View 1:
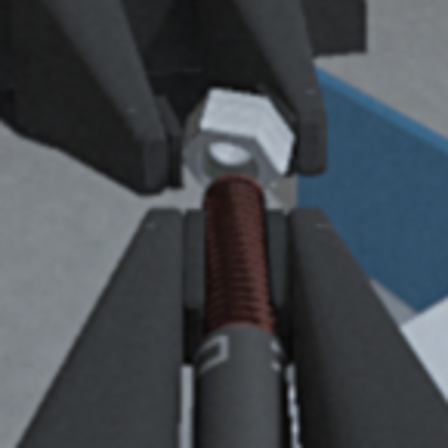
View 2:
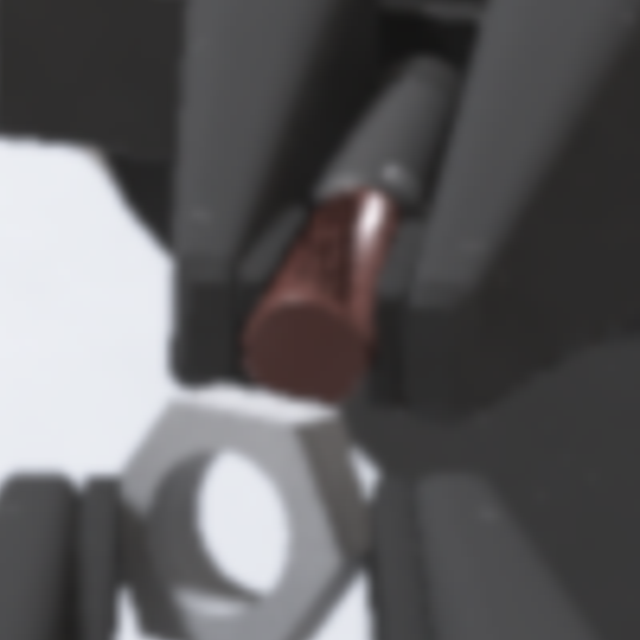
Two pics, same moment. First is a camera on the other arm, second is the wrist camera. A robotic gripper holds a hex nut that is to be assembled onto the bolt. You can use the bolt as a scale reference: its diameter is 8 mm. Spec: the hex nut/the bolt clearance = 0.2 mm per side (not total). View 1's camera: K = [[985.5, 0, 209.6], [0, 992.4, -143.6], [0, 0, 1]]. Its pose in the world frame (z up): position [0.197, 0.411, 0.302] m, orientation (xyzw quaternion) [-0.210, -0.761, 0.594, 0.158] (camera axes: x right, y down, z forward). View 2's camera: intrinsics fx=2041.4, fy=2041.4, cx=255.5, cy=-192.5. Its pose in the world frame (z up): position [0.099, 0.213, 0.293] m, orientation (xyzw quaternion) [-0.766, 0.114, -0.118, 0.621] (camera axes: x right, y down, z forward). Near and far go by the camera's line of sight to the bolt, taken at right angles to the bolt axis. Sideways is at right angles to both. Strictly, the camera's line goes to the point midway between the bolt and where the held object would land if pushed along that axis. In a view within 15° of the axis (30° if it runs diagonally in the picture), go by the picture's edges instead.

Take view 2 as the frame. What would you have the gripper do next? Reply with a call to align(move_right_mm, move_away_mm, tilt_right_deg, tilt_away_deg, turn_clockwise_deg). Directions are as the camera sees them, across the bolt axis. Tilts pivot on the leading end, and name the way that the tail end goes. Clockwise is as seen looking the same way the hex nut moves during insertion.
align(-1.9, -4.1, 19, 9, 0)
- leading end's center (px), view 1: (228, 166)
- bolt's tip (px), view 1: (234, 199)
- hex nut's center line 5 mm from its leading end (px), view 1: (237, 136)
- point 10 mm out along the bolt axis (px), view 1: (232, 149)
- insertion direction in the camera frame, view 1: [0.00, 0.32, -0.95]
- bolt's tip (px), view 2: (304, 355)
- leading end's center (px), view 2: (266, 513)
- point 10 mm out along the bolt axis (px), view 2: (273, 419)
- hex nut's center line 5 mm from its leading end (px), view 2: (229, 527)
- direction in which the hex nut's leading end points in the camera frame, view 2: [0.42, 0.17, 0.89]
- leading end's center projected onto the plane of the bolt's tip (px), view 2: (306, 424)
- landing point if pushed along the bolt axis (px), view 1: (230, 231)
